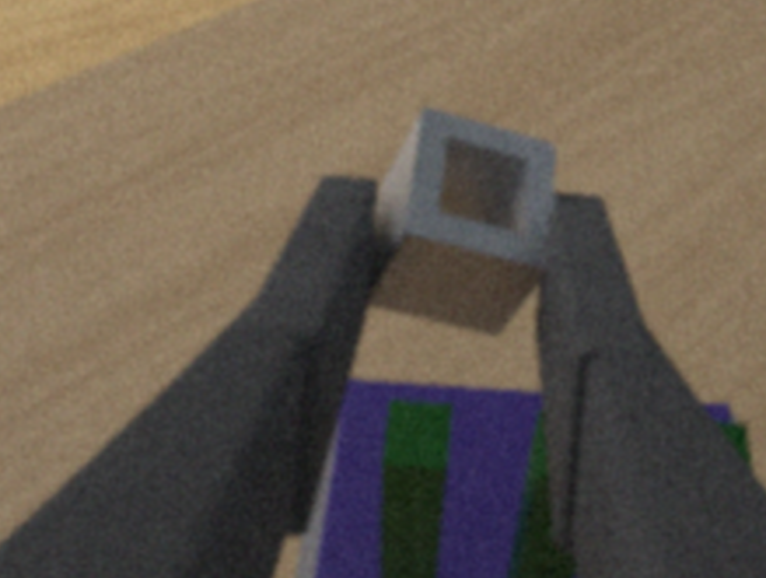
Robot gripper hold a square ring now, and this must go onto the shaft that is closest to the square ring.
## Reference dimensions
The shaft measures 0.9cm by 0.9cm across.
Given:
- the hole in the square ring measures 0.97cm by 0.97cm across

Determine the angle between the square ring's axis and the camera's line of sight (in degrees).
35
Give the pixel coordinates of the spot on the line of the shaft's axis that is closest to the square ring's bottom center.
(428, 256)
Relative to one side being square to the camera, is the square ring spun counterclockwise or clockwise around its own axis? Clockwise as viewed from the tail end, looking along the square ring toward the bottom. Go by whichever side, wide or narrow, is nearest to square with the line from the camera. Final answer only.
Counterclockwise
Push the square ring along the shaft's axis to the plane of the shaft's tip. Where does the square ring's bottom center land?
(426, 434)
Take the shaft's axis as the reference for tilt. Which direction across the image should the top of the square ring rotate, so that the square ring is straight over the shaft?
Left
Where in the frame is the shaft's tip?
(418, 432)
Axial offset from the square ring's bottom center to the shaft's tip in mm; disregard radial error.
40.4 mm
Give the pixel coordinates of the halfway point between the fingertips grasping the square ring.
(457, 255)
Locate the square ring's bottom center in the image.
(438, 257)
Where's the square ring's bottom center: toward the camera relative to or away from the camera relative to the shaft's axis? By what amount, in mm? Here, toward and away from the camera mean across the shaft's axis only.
0.1 mm toward
